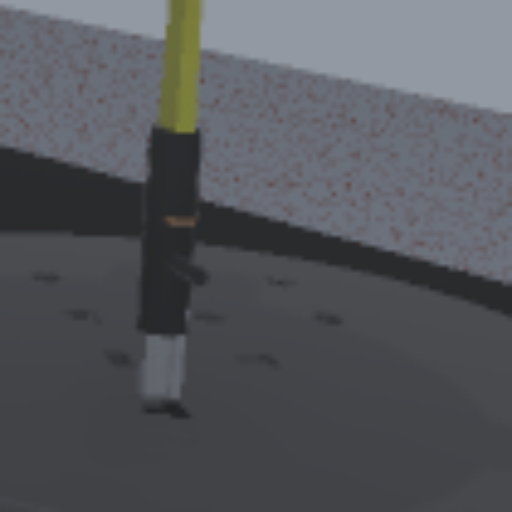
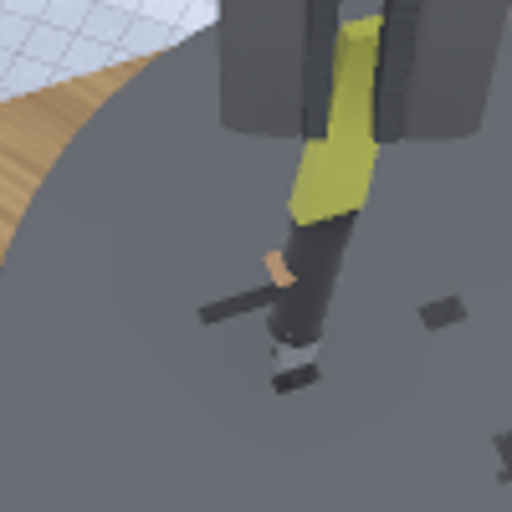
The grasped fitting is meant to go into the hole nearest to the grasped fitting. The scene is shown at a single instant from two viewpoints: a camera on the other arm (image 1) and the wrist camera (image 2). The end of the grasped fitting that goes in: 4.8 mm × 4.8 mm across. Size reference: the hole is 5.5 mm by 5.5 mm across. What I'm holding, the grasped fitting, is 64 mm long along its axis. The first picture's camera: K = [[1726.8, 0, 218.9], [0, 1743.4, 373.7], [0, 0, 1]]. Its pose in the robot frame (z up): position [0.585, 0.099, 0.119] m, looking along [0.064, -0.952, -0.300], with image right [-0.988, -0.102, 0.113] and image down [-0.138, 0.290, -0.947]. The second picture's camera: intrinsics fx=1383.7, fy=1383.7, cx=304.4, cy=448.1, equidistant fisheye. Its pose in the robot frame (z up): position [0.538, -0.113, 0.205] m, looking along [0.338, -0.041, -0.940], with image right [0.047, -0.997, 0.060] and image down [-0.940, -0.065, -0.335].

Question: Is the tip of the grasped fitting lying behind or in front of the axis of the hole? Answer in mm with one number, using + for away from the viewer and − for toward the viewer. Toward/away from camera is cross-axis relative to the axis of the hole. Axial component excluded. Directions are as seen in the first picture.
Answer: 0

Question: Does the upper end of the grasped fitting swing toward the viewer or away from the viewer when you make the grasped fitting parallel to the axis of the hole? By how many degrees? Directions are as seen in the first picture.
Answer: 4° toward

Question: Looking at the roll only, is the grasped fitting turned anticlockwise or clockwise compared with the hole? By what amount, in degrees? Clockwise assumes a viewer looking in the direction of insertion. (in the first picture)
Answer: Unclear from this view: somewhere between 24° clockwise and 8° anticlockwise. I'd look again from closer, or from another side.

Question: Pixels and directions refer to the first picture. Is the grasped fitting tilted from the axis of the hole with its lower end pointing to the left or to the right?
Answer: Right

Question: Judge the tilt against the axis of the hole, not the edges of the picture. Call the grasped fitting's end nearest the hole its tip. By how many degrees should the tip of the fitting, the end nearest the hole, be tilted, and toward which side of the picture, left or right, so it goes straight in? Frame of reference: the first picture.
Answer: 2° to the left
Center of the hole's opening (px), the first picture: (164, 409)
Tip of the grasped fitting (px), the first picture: (157, 394)
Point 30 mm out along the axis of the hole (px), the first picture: (188, 187)
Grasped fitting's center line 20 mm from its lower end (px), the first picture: (168, 243)
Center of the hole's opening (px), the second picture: (291, 367)
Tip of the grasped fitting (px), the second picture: (288, 352)
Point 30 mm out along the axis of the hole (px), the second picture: (305, 257)
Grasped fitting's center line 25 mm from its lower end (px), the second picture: (314, 253)
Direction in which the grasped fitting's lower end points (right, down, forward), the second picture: [-0.12, 0.37, 0.92]
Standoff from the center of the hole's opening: 2 mm
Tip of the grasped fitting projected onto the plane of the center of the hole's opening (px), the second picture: (287, 359)
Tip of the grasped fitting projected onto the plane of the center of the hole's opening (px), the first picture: (155, 409)
